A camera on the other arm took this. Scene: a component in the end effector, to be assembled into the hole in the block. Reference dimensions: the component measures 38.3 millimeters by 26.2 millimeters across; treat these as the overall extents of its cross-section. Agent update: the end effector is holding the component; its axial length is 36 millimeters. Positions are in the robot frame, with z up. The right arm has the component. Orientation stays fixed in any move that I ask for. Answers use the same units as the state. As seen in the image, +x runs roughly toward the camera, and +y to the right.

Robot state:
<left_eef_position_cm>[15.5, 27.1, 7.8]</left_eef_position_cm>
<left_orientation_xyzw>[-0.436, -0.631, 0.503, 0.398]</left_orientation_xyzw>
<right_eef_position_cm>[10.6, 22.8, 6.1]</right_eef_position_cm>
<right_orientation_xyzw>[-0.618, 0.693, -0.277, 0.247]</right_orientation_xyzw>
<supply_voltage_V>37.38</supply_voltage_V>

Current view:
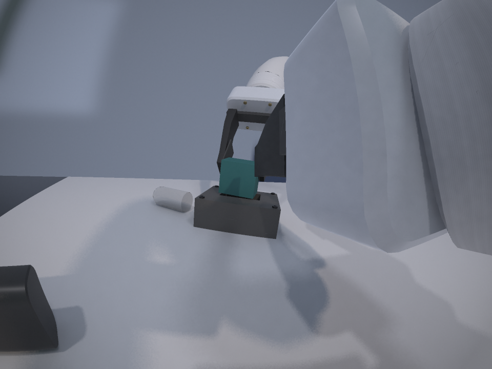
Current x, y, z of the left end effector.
[15.5, 27.1, 7.8]

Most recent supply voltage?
37.38 V
